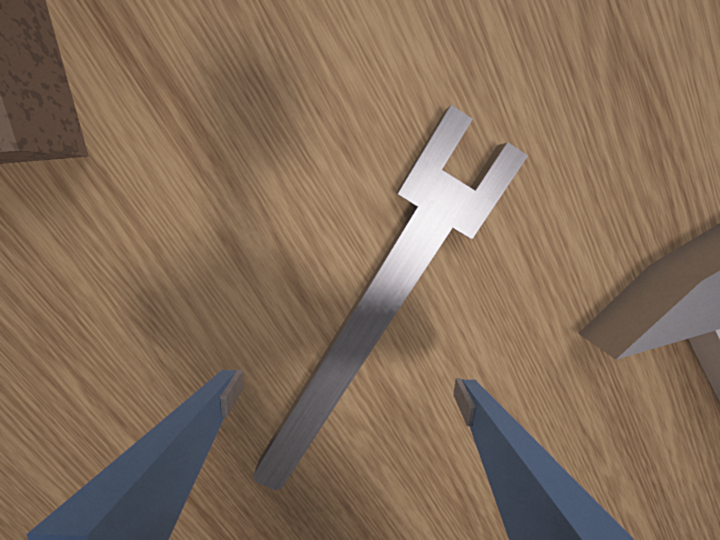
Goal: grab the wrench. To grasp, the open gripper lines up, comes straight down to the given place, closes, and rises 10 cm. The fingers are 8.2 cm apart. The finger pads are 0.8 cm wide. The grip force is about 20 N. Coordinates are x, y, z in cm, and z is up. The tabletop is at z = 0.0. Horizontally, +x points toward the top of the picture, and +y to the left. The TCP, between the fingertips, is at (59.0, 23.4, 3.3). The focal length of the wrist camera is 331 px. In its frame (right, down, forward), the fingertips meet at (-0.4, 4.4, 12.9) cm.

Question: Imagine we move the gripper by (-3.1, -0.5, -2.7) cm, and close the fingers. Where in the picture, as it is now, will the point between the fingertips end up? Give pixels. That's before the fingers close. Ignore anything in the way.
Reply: (361, 406)

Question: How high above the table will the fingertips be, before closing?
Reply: 0.6 cm

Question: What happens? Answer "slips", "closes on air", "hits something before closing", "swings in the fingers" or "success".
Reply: swings in the fingers

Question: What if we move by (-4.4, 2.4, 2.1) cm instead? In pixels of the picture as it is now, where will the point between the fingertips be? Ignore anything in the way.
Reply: (283, 522)

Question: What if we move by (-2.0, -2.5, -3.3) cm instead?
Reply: (401, 379)

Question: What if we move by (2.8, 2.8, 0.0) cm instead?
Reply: (273, 316)

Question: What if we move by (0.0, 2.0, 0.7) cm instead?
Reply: (294, 393)
